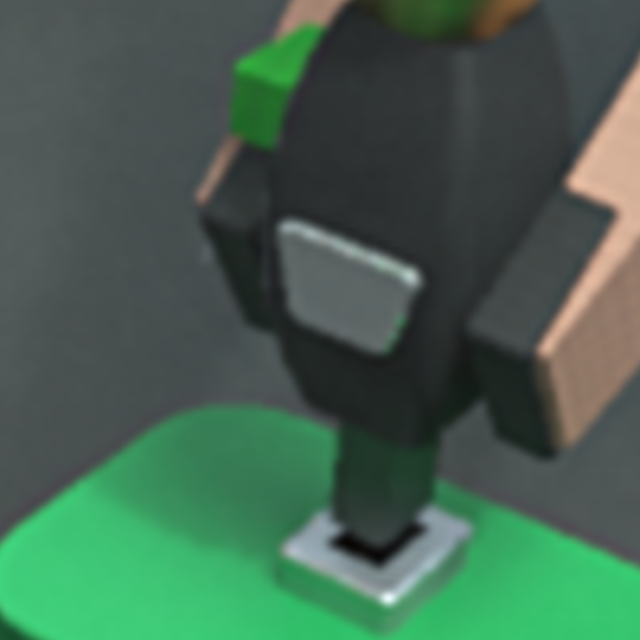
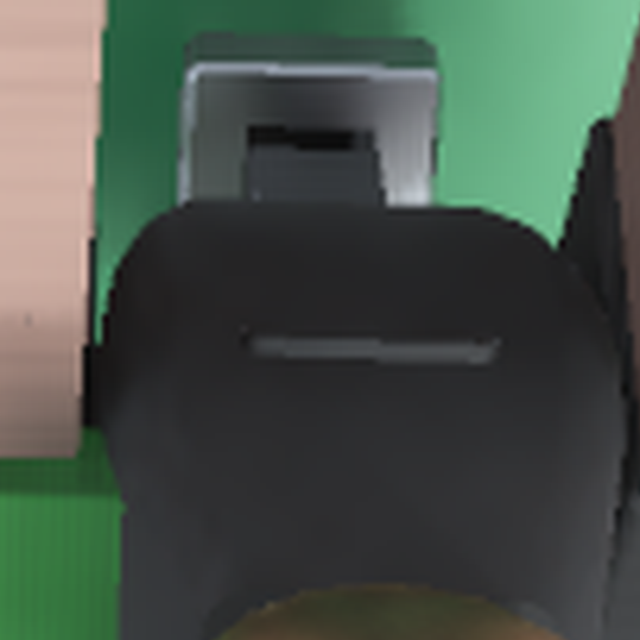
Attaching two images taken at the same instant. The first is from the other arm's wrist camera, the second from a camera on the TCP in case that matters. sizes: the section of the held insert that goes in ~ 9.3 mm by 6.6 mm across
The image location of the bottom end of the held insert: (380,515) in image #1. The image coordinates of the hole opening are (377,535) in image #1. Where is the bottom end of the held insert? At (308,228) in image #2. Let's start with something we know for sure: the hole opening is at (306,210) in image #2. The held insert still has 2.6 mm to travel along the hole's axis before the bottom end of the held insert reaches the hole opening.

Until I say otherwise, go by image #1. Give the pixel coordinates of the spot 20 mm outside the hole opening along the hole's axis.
(398,367)
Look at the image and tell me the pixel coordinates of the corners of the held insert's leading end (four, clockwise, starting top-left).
(330,522), (377,483), (429,507), (382,547)
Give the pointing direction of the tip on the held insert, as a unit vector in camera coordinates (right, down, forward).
[-0.07, 0.72, 0.70]
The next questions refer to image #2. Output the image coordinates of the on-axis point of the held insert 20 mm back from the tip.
(327,387)
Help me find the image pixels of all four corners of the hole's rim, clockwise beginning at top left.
(247,125), (377,129), (363,292), (237,288)
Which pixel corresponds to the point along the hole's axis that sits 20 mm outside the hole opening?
(325,368)
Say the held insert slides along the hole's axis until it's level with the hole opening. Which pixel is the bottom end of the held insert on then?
(306,209)
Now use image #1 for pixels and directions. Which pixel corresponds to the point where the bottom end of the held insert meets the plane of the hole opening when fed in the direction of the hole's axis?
(377,535)
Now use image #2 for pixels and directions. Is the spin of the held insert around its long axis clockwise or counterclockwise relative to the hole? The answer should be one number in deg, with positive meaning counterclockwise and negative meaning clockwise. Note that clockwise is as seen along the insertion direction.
0.0
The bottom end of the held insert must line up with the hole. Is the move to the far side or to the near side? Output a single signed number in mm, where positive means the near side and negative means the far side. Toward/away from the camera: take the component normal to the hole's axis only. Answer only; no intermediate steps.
0
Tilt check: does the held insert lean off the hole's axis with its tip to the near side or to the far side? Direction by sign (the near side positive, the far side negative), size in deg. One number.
-0.5
